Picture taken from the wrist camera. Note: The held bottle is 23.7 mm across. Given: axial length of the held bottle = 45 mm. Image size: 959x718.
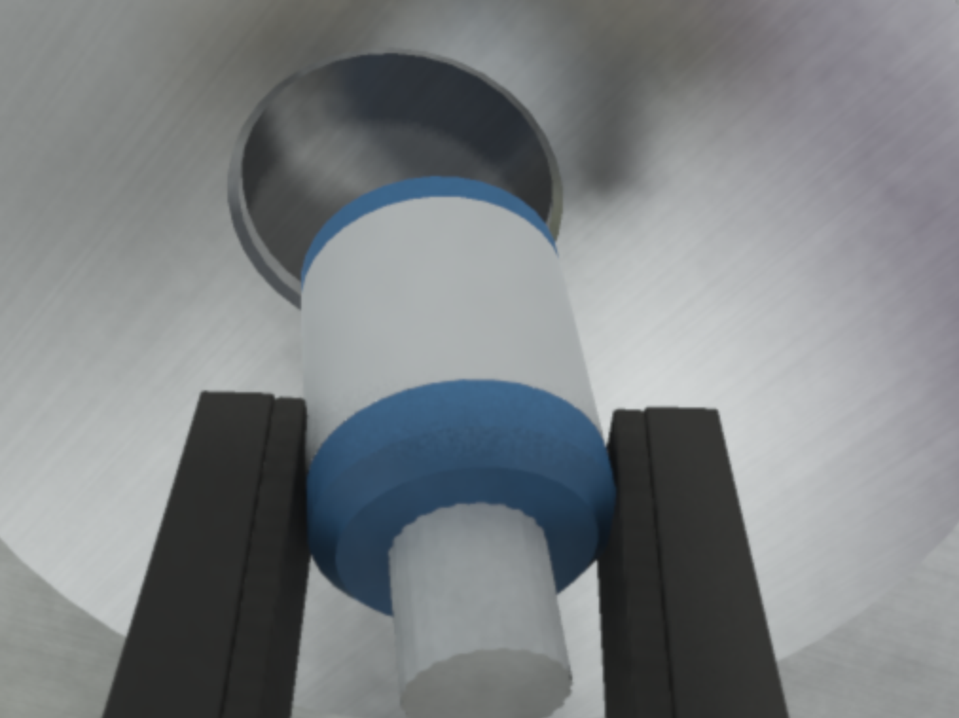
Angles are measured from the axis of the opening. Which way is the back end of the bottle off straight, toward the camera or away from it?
Away from the camera, by 6°.
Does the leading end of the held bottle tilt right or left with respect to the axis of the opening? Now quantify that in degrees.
8° left
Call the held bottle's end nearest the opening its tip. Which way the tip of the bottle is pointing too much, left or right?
It points too much to the left.
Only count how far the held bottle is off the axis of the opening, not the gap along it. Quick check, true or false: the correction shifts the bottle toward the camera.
True
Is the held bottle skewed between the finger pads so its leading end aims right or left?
Left
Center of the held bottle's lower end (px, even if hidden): (429, 268)
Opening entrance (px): (395, 206)
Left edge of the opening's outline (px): (237, 190)
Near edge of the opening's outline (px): (407, 58)
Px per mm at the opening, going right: 10.8
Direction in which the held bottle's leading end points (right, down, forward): [-0.10, -0.73, 0.67]
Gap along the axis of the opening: 4 mm
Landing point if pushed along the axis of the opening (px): (431, 244)
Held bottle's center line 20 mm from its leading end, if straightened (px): (419, 409)
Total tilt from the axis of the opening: 10°
